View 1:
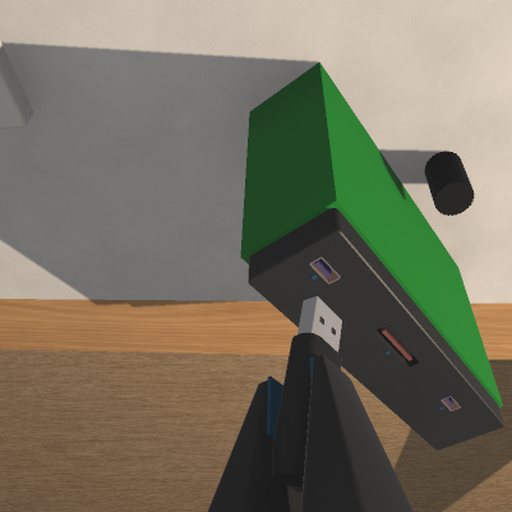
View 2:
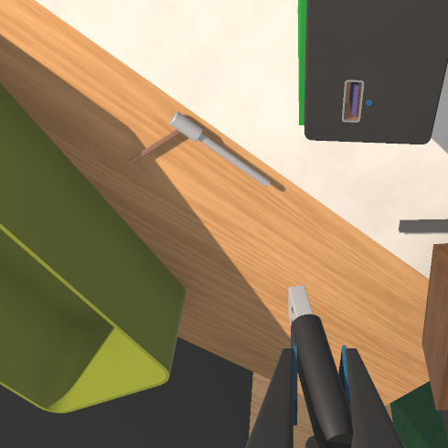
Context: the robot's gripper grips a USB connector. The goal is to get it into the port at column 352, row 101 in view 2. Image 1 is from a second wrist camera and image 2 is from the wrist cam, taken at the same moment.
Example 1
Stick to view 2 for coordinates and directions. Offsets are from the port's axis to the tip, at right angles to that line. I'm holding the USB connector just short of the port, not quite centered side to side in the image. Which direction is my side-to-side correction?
Rightward.
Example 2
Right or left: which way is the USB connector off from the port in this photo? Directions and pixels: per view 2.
It's off to the left.
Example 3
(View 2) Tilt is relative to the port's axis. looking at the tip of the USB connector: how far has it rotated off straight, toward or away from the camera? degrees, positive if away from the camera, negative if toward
-2°
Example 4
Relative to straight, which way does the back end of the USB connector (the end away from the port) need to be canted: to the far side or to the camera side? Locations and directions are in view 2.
Camera side
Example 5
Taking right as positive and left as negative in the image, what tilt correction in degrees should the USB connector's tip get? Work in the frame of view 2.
12°
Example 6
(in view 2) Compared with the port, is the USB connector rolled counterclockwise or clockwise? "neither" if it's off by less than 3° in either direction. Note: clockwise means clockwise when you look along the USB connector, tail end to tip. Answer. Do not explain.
neither
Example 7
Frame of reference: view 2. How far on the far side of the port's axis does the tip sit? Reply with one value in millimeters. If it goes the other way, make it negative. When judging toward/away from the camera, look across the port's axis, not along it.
+30.5
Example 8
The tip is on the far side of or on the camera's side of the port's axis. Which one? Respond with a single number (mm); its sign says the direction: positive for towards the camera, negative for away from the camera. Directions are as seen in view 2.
-30.5
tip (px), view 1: [323, 310]
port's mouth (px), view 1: [325, 270]
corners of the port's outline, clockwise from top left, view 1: [310, 264], [321, 258], [339, 277], [329, 283]
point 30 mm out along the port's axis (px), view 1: [330, 330]
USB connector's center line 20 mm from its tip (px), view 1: [313, 376]
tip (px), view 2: [296, 300]
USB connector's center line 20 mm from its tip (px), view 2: [312, 355]
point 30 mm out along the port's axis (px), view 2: [361, 152]
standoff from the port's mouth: 54.7 mm
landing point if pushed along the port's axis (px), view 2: [295, 189]
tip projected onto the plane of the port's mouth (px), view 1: [313, 188]
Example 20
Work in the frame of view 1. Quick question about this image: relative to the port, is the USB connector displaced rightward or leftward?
It's displaced leftward.
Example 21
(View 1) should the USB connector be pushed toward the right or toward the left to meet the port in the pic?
toward the right
